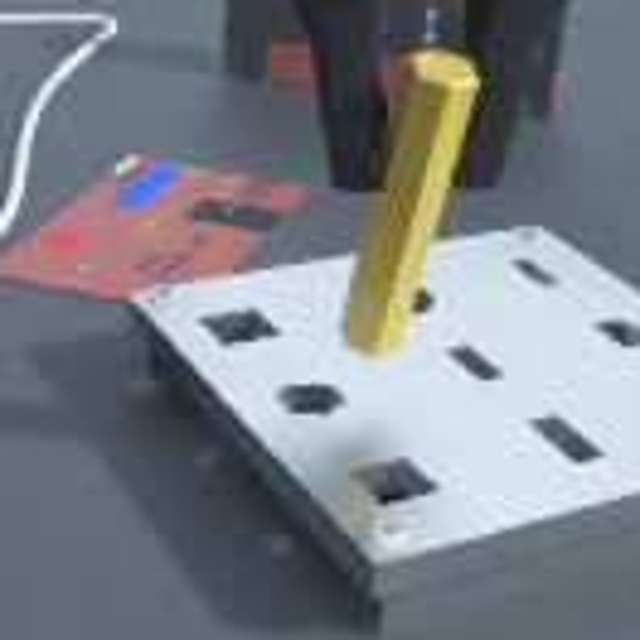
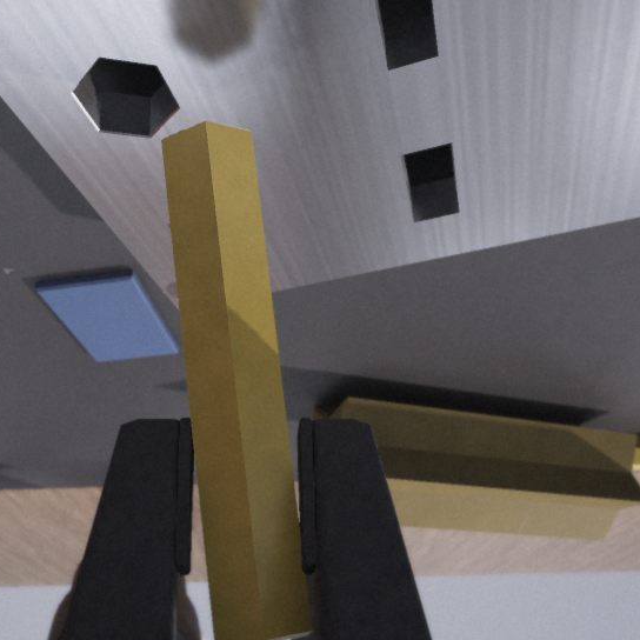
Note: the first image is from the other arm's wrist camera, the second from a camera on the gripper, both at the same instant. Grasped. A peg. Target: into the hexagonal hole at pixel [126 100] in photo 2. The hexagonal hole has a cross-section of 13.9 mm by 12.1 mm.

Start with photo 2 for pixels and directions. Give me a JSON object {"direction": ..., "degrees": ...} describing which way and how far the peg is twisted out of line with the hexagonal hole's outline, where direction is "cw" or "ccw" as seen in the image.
{"direction": "cw", "degrees": 19}
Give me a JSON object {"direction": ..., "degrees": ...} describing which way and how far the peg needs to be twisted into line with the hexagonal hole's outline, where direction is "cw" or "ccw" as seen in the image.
{"direction": "ccw", "degrees": 19}
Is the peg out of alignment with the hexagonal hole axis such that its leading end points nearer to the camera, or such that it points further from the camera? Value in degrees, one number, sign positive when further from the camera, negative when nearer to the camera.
-12
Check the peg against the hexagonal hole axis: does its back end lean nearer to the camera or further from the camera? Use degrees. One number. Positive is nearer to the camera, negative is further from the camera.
-12
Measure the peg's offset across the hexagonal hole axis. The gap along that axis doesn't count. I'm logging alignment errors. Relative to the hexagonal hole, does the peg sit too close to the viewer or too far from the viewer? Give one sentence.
It sits too close to the viewer.
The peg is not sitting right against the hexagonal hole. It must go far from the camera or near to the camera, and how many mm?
Far from the camera, by 4 mm.
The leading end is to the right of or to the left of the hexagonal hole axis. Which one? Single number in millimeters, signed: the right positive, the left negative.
+10
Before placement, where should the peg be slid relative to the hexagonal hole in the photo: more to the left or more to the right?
It should be slid more to the left.
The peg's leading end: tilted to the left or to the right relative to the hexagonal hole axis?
left
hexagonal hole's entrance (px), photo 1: (310, 397)
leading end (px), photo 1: (368, 339)
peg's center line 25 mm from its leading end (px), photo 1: (397, 233)
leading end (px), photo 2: (206, 146)
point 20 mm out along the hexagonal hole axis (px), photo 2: (120, 225)
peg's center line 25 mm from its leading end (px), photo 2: (229, 341)
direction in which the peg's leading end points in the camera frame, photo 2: [-0.11, -0.99, 0.12]
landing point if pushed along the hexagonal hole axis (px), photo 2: (206, 80)
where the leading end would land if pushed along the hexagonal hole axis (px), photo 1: (364, 388)
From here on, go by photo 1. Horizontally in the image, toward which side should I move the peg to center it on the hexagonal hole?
The left.
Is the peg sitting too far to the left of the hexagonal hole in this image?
No
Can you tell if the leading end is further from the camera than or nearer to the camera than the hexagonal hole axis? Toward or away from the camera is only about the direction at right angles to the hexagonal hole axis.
further
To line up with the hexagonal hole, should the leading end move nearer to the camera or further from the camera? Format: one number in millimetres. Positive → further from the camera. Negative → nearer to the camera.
-5
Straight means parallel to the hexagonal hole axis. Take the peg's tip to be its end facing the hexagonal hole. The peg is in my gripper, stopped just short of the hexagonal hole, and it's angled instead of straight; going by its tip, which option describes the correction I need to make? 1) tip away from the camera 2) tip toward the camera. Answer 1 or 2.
2
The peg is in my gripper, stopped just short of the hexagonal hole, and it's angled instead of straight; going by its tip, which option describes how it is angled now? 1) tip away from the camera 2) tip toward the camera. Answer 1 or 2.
1
